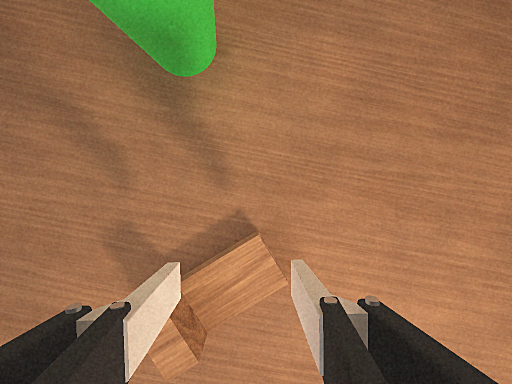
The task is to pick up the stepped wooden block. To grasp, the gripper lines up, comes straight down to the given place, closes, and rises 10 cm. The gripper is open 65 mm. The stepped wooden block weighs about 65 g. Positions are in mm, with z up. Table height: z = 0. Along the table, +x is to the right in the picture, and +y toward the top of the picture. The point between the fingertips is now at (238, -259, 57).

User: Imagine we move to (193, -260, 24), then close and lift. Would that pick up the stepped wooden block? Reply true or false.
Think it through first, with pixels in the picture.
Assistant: Open fingertips: (132, 262) and (222, 261)
Their height above the table: 24 mm
Way in: clear.
Between the pads: nothing. They close 6 mm short of it.
Answer: false
